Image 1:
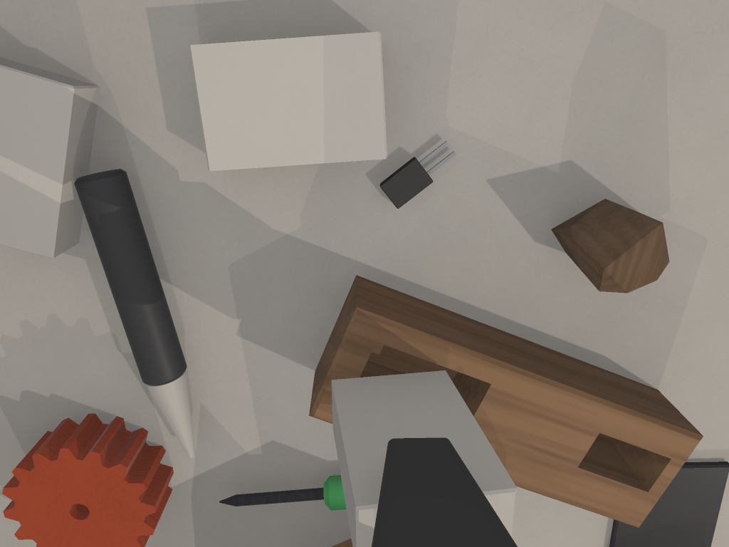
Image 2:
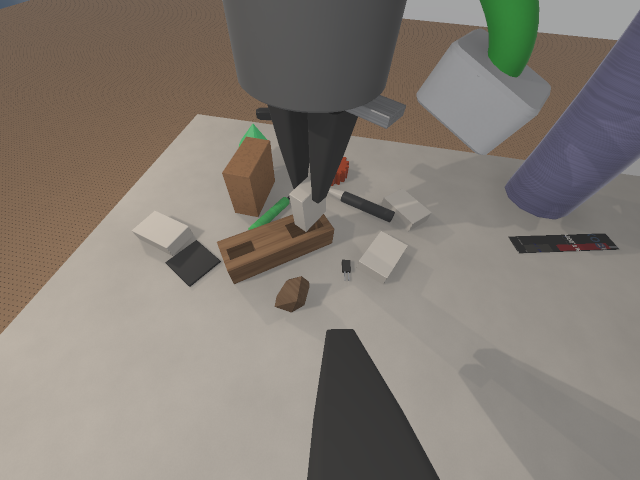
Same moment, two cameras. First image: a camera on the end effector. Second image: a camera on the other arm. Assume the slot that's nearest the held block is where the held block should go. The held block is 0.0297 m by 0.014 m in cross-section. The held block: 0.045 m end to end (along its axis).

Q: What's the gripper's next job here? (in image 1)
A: Tilt the held block's rear end 8 degrees left, pivoting on its tip. Turn it 23 degrees clockwise, as seen from its rear end. Shift the held block 8.6 mm right and 1.6 mm to the far side. Then push it straight in.
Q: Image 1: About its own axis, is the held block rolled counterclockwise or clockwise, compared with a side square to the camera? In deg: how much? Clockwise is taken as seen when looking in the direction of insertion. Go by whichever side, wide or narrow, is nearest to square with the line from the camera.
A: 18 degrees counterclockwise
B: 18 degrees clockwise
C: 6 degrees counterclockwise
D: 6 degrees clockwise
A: B
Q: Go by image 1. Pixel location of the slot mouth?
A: (420, 390)
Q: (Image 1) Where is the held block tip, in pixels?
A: (388, 398)
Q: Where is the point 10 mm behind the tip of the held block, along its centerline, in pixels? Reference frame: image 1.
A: (396, 420)
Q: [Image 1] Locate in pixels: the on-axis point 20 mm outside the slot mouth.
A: (430, 437)
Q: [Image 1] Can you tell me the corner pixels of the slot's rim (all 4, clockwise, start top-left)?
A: (376, 341), (491, 384), (462, 436), (350, 397)
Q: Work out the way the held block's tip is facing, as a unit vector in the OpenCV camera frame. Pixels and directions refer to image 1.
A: [-0.15, -0.30, 0.94]
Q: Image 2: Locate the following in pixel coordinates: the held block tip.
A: (310, 218)
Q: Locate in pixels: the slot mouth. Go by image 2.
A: (304, 225)
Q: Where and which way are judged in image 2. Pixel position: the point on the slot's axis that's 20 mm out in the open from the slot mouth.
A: (304, 211)
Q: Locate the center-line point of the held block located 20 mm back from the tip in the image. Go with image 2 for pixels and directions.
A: (309, 205)
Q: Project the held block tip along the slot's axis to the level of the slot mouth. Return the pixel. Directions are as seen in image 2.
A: (310, 220)
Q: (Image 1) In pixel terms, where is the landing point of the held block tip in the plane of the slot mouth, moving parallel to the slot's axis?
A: (387, 390)
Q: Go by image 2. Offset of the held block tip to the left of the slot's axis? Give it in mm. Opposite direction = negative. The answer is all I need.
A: -5.8
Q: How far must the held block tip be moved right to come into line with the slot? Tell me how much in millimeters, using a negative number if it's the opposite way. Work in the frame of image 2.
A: -5.8
